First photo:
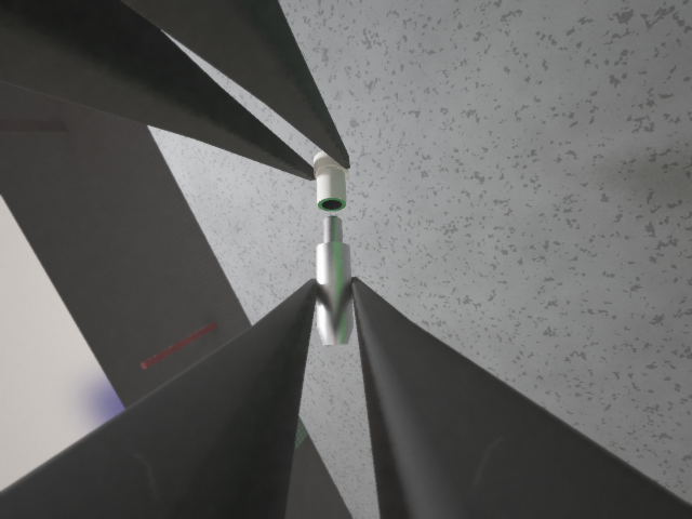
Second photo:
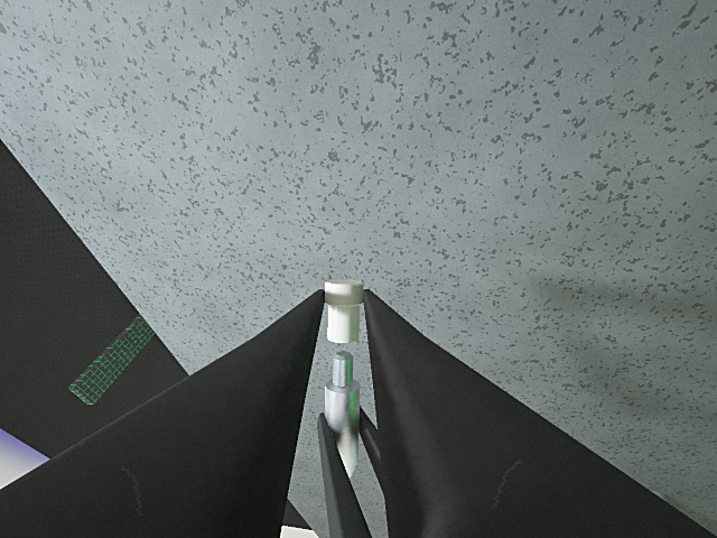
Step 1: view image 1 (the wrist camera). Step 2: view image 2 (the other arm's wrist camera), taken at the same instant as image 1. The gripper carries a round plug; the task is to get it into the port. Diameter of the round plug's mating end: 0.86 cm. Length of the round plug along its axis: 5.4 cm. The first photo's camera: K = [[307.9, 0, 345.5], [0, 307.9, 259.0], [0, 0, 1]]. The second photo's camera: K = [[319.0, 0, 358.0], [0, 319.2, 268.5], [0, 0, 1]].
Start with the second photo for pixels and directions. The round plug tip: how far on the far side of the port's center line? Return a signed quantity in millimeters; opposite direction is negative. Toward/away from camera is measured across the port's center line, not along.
0.0
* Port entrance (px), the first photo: (332, 204)
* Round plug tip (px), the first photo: (332, 218)
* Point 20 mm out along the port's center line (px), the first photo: (333, 246)
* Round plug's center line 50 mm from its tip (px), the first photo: (335, 333)
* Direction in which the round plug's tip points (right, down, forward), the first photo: [-0.04, -0.95, 0.30]
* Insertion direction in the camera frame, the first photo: [-0.04, -0.95, 0.30]
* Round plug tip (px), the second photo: (343, 353)
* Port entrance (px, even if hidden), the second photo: (343, 337)
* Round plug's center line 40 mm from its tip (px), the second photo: (342, 442)
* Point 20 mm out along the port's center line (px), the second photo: (342, 383)
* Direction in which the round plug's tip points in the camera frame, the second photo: [0.02, -1.00, -0.09]
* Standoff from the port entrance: 6.8 mm
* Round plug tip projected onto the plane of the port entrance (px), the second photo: (343, 337)
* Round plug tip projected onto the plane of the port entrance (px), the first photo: (332, 204)
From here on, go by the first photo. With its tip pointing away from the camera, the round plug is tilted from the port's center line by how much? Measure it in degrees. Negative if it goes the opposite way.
0.0
